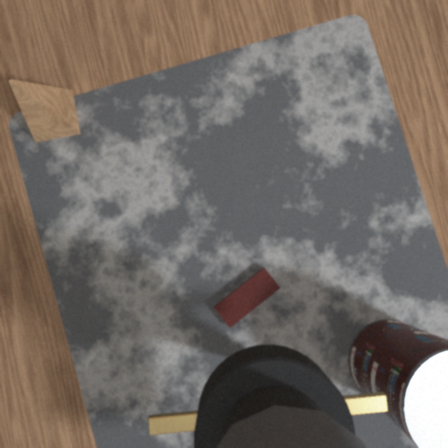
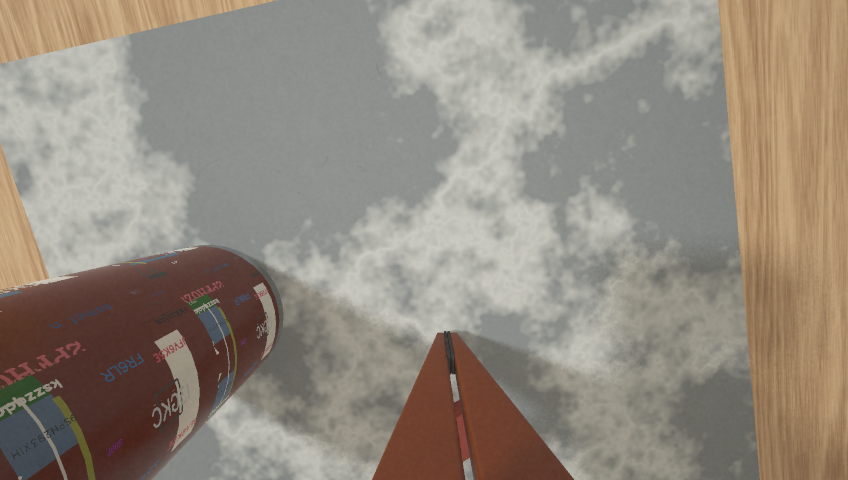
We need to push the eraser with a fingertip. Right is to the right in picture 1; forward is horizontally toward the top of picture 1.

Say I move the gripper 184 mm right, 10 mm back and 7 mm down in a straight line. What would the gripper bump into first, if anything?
The can
